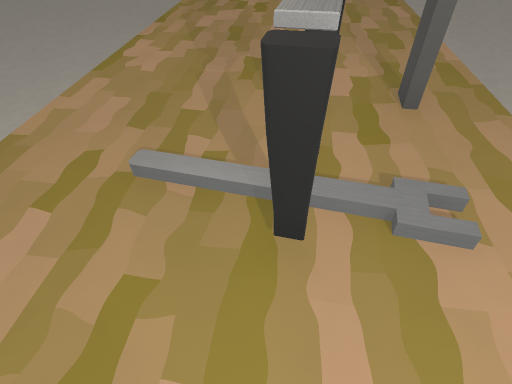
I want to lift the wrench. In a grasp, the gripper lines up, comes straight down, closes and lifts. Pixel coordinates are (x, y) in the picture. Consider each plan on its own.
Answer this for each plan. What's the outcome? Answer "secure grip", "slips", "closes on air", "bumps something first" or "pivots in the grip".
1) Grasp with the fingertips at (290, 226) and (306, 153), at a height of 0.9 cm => secure grip
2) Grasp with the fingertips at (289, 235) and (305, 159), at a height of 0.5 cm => secure grip
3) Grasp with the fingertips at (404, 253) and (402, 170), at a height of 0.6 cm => pivots in the grip
